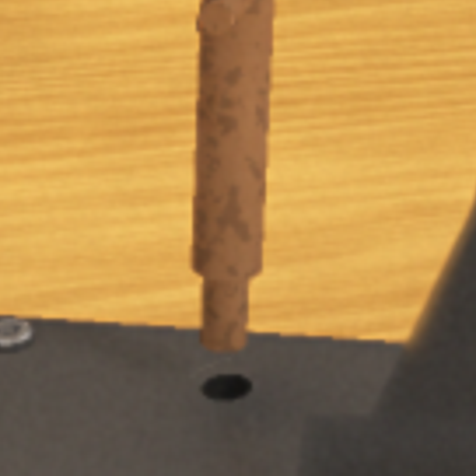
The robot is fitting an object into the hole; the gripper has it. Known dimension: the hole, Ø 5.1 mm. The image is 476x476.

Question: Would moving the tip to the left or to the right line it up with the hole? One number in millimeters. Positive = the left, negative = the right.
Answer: 0
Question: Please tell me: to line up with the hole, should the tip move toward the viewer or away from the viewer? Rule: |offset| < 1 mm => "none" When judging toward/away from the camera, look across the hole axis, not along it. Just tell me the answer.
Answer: none
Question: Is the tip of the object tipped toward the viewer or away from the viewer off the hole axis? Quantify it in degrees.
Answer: toward, 7°
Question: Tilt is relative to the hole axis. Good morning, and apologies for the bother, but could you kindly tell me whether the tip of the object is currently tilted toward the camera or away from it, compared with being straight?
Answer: Toward
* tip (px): x=223, y=343
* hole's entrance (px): x=226, y=387
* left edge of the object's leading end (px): x=199, y=342
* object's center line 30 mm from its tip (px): x=235, y=51
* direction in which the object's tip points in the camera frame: [-0.08, 0.91, 0.41]
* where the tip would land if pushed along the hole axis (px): x=226, y=387
